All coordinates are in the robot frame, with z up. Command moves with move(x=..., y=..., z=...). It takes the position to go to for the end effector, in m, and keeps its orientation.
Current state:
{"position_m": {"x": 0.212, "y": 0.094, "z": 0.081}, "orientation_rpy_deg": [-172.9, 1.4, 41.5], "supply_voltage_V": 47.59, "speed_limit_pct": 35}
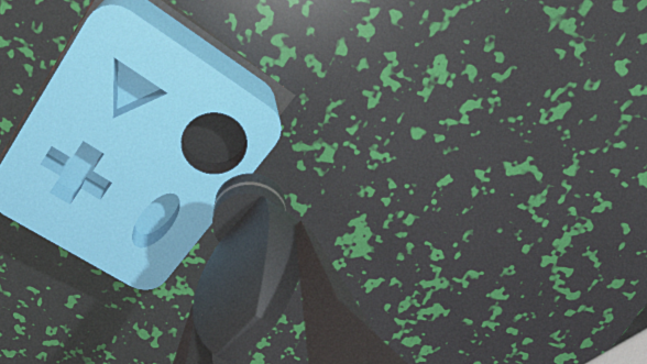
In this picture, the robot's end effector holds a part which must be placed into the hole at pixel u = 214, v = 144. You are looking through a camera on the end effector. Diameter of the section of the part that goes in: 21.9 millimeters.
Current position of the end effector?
{"x": 0.212, "y": 0.094, "z": 0.081}
